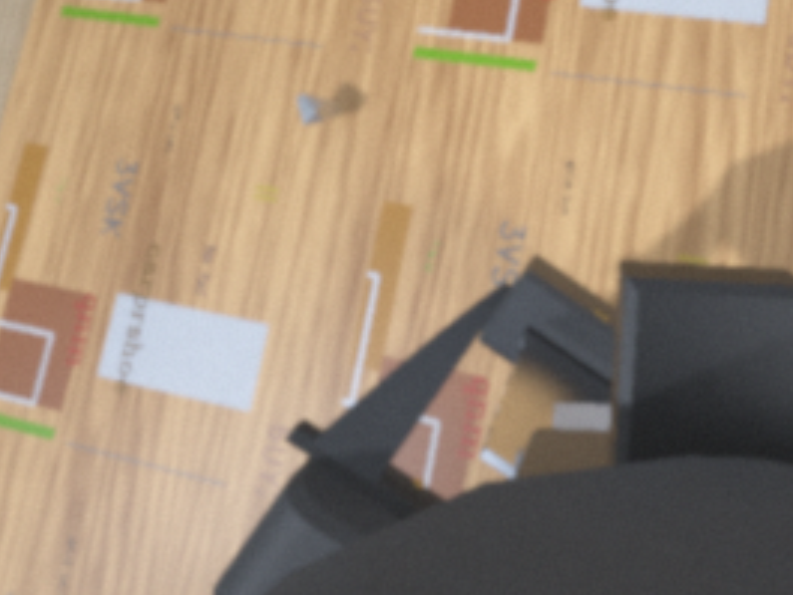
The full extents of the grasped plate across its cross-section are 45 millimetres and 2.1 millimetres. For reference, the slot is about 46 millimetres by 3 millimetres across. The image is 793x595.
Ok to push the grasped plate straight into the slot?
Yes. It's lined up and straight, so guide it straight in.

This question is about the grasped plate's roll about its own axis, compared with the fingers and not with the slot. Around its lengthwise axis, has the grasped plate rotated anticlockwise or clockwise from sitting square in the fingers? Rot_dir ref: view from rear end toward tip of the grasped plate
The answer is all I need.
Clockwise

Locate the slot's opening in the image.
(584, 368)

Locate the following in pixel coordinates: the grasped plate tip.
(584, 373)

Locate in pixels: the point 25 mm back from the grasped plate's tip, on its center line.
(584, 400)

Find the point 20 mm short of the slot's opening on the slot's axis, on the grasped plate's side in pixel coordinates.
(584, 389)

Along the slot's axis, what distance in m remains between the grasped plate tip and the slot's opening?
Can't tell exactly at this size: probably 0.000 to 0.008 m. A closer look would settle it.

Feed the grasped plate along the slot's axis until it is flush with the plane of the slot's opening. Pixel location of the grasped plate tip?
(585, 368)

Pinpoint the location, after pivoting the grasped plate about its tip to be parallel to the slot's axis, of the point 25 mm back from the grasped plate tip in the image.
(584, 400)

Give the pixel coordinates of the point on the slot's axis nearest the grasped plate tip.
(584, 373)
